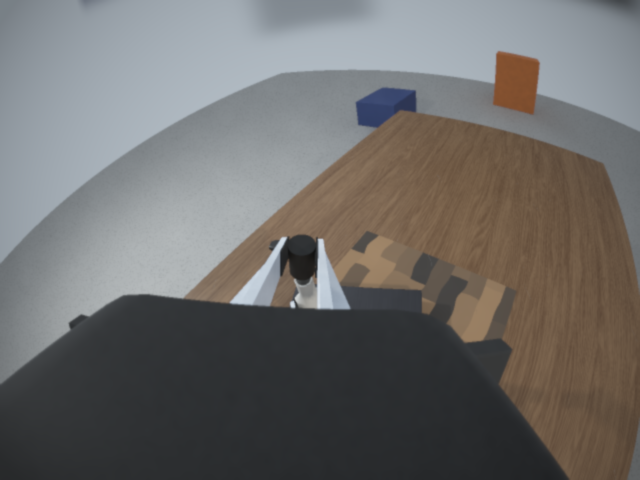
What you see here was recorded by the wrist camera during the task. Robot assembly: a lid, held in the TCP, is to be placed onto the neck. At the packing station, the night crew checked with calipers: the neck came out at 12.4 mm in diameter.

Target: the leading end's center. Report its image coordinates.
[302, 270]
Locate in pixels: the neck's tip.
[303, 279]
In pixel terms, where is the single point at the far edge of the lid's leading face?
[299, 260]
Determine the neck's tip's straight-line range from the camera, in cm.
19.1 cm
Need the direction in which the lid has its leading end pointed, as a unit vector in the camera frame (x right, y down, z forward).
[-0.04, 0.68, 0.73]
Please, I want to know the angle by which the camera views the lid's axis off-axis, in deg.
36.7
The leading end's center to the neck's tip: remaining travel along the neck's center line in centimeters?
1.2 cm
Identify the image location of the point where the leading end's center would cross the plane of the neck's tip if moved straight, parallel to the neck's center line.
[305, 280]
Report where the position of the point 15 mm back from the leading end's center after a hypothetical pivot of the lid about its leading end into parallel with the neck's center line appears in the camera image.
[297, 255]
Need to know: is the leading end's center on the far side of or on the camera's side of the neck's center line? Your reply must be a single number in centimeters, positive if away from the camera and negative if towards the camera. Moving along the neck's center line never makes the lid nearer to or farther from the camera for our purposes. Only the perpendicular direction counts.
-0.2
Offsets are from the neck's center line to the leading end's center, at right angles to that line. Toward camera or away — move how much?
2 mm away from the camera.
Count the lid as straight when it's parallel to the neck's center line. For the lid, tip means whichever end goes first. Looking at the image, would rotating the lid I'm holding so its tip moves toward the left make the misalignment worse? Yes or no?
Yes
